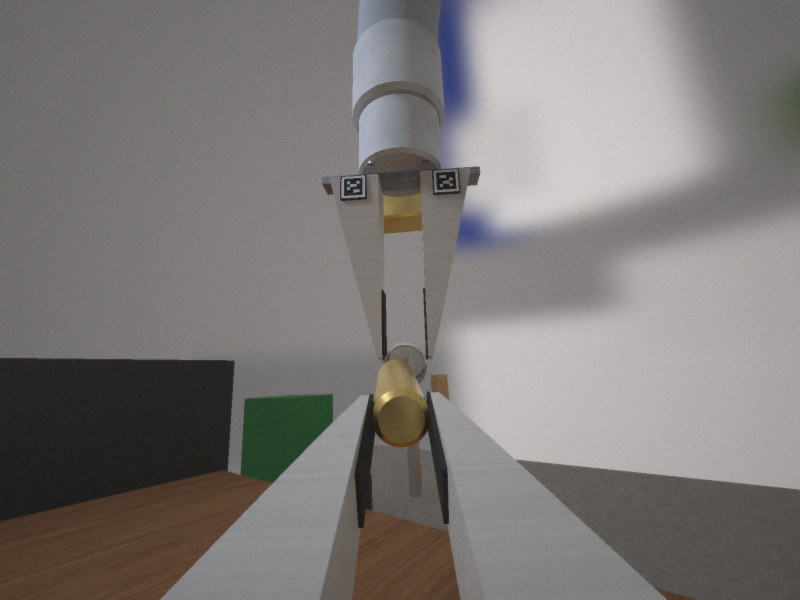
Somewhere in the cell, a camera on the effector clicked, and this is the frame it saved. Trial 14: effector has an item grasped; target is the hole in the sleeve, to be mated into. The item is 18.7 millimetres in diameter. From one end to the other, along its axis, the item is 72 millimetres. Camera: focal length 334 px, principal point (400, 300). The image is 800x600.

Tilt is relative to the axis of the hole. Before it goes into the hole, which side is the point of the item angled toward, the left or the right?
It's angled toward the left.

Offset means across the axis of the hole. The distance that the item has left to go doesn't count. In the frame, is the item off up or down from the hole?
down

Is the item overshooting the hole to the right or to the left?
left

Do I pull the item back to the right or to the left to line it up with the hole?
right
